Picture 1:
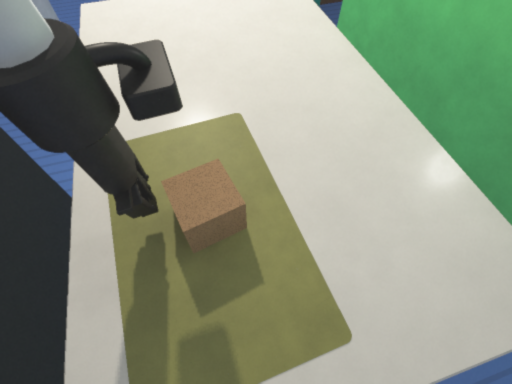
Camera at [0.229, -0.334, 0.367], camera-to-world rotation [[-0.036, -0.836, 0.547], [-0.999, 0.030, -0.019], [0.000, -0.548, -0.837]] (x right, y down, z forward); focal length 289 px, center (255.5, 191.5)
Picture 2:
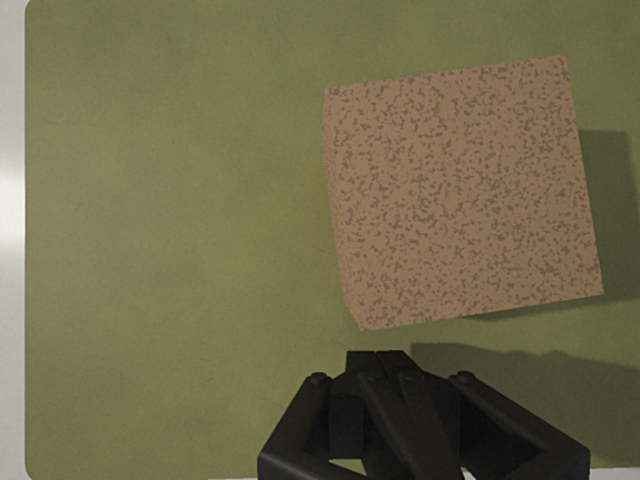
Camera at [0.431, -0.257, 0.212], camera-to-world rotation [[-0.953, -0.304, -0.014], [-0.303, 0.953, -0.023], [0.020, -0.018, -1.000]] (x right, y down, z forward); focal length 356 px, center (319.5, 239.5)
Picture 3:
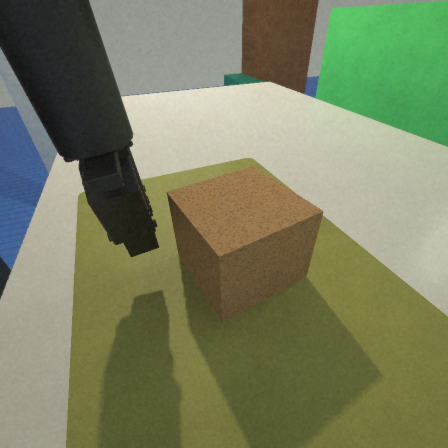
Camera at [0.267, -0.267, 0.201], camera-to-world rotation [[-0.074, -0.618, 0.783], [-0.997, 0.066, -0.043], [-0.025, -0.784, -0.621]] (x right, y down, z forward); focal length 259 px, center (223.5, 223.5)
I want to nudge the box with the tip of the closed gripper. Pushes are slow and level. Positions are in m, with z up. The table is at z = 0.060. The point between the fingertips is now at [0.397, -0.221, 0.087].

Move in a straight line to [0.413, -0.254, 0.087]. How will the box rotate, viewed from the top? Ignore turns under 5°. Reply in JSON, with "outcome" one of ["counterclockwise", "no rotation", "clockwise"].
{"outcome": "clockwise"}
